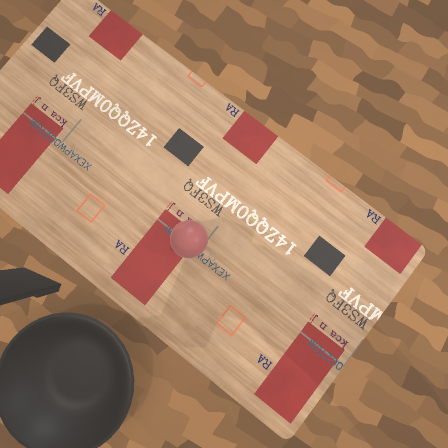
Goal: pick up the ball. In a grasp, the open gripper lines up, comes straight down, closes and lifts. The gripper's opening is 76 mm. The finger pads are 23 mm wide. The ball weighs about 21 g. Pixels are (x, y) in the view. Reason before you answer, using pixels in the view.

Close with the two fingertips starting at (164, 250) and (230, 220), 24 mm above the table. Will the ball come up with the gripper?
Way in: clear.
The fingers overlap it by 16 mm from their tips.
Width at the pads: 39 mm
Once gripped, the pads press on it about 10° from head-on.
Weight: about 21 g
Center of mass: (189, 239), 1 mm horizontally from the middle of where it's gripped
The pads can hold that.
Answer: Yes.
